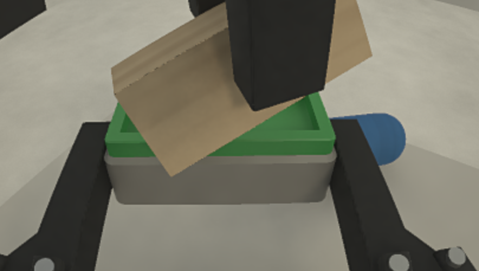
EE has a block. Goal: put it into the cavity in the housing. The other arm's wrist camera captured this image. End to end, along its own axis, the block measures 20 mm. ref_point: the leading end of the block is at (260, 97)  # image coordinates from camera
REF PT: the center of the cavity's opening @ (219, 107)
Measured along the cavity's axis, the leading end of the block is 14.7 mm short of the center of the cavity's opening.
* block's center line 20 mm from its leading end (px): (221, 17)
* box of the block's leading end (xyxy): [157, 38, 372, 177]
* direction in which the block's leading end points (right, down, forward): [0.42, 0.73, 0.54]
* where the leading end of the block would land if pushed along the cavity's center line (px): (257, 148)
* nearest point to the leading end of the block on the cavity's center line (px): (219, 60)

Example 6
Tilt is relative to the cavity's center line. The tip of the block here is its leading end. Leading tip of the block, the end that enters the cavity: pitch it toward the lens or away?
Away

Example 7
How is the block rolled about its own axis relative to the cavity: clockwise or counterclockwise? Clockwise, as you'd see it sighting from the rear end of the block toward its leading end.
counterclockwise

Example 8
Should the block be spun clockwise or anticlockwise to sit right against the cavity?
clockwise

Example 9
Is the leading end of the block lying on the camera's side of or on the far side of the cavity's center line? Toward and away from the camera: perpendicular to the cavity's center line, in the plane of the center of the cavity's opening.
camera's side

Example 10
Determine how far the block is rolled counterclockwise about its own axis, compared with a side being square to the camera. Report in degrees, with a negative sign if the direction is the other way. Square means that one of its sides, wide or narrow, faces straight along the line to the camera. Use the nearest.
12

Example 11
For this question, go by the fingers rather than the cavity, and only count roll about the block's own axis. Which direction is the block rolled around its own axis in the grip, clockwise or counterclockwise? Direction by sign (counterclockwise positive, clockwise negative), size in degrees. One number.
6
